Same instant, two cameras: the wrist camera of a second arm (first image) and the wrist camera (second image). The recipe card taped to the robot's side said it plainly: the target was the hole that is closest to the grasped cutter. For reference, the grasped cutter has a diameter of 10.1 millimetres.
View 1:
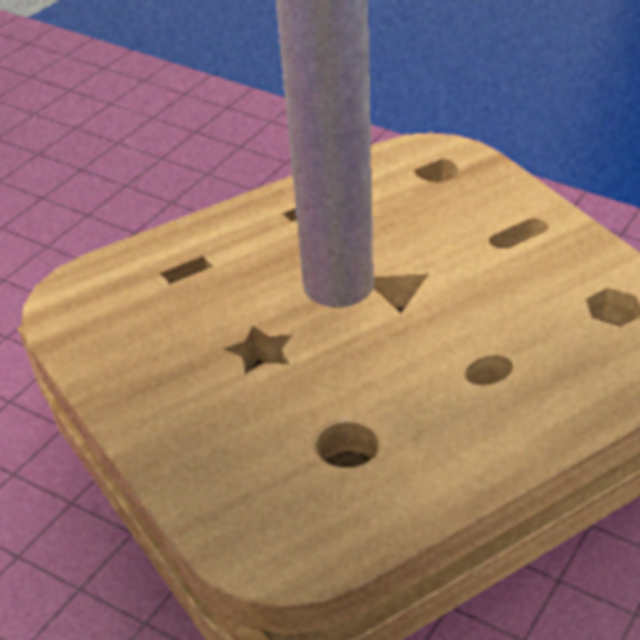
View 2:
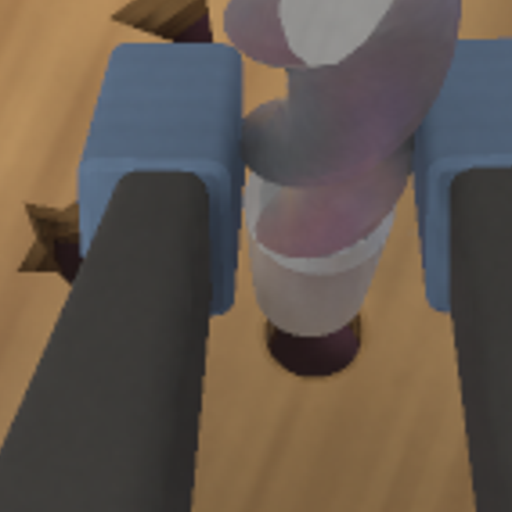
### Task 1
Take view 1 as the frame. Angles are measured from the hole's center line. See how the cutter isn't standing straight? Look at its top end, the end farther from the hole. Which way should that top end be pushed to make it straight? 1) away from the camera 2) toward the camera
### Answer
1
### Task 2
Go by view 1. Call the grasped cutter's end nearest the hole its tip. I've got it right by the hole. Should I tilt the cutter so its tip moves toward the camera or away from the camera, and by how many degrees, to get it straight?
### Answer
Tip toward the camera, 3°
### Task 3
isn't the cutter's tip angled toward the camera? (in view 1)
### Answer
no
